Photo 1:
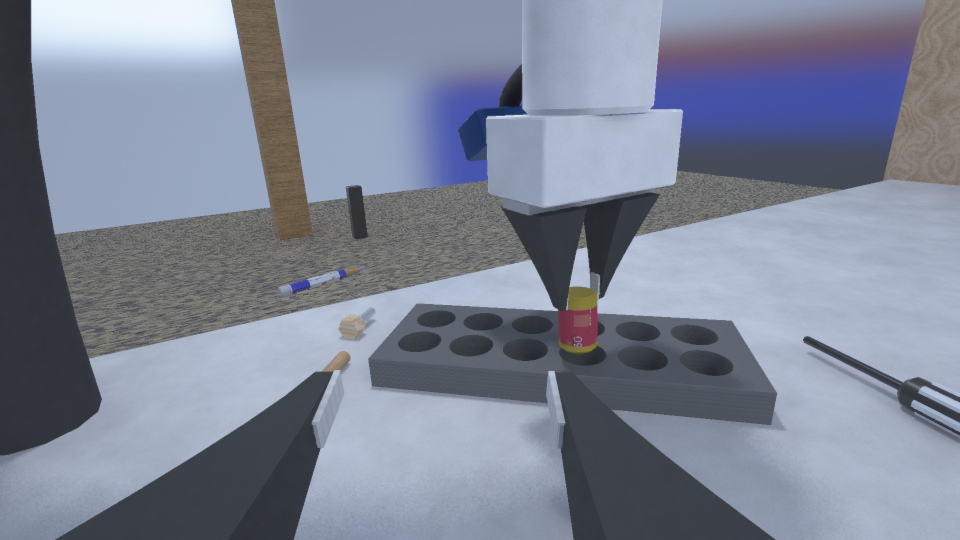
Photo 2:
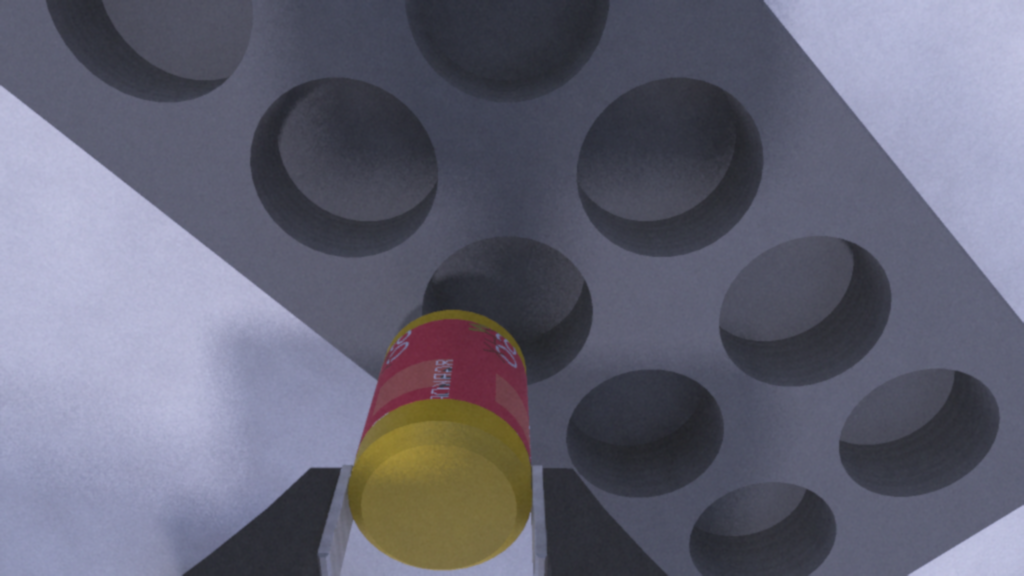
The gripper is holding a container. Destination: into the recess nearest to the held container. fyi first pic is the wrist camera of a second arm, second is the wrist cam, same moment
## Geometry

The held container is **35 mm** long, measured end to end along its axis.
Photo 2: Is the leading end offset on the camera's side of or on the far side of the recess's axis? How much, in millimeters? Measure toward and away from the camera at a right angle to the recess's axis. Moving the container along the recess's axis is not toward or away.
far side, 5.1 mm

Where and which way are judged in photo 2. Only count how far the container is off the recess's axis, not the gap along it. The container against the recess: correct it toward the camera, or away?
toward the camera

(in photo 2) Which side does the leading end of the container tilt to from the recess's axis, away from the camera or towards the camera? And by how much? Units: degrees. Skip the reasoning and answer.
away, 3°

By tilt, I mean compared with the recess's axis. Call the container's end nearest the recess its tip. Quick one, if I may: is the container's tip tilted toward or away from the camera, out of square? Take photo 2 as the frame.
Away
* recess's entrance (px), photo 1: [582, 353]
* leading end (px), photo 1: [577, 346]
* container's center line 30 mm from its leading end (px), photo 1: [577, 300]
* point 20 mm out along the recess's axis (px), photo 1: [583, 324]
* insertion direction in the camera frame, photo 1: [0.04, 0.94, 0.33]
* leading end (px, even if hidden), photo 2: [455, 368]
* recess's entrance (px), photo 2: [507, 315]
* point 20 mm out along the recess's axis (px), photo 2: [507, 378]
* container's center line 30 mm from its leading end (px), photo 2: [442, 482]
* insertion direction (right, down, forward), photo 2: [-0.01, -0.44, 0.90]
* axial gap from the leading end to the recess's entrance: 9.9 mm
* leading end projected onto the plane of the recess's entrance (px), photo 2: [458, 338]
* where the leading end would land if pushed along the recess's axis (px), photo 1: [577, 360]

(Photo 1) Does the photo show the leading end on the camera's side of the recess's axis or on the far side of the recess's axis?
camera's side

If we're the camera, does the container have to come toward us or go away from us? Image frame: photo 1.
away from us

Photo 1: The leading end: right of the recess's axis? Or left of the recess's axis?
left

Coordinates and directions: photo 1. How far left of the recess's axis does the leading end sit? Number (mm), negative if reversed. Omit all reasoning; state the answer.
2.9
